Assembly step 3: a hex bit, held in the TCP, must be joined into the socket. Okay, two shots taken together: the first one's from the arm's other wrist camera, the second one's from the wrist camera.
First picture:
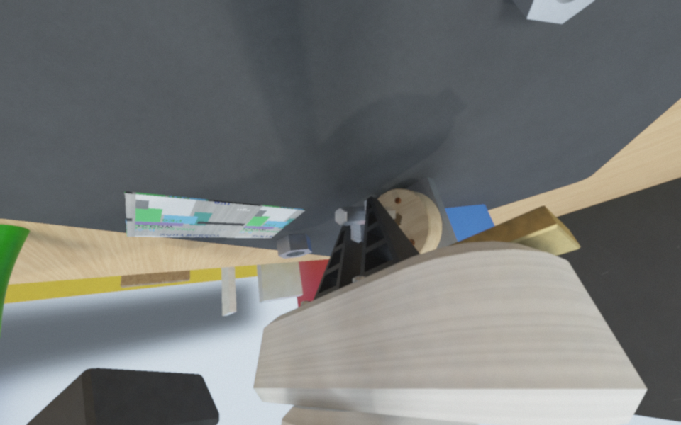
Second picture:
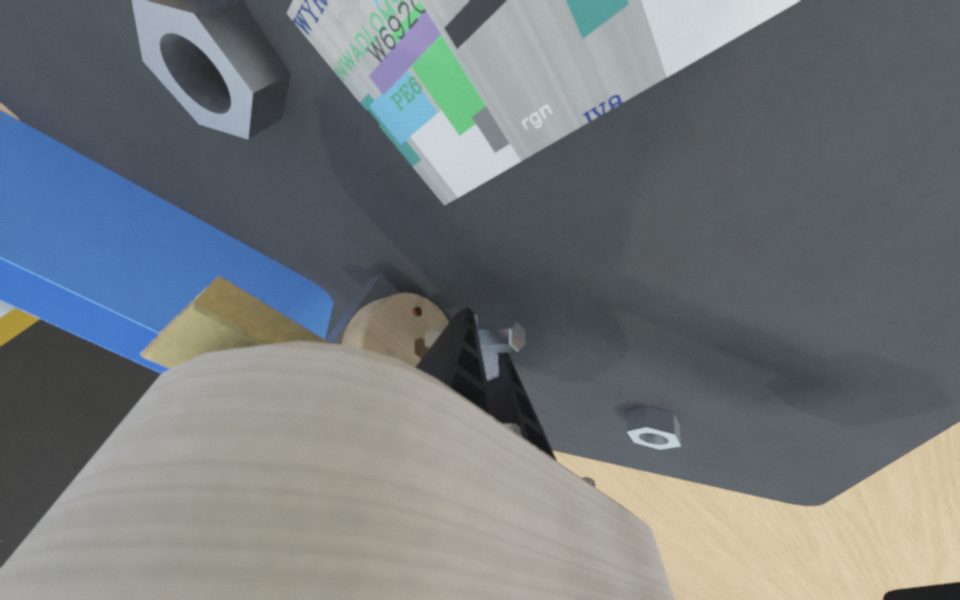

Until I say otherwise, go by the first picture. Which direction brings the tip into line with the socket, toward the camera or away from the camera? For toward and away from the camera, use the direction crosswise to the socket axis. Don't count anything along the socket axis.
Toward
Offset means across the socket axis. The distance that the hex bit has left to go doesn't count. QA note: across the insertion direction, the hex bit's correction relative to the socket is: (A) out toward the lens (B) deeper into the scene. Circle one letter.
A
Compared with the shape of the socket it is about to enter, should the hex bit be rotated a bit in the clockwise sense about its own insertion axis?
Yes
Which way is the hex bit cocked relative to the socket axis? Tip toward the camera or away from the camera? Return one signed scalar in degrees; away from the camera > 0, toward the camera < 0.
4
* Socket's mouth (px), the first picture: (395, 219)
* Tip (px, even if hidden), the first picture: (390, 214)
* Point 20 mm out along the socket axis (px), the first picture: (373, 217)
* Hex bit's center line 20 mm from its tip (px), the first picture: (368, 215)
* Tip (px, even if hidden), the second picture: (432, 339)
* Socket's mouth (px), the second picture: (423, 347)
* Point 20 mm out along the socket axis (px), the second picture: (460, 341)
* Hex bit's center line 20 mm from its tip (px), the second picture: (468, 338)
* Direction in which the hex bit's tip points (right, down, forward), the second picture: [-0.72, 0.10, 0.68]
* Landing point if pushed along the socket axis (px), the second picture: (426, 340)
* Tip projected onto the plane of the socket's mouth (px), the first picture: (394, 214)
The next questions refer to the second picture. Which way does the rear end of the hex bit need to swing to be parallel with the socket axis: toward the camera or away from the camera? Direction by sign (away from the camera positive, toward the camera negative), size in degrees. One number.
4
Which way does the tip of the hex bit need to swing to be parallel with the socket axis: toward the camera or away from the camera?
Toward
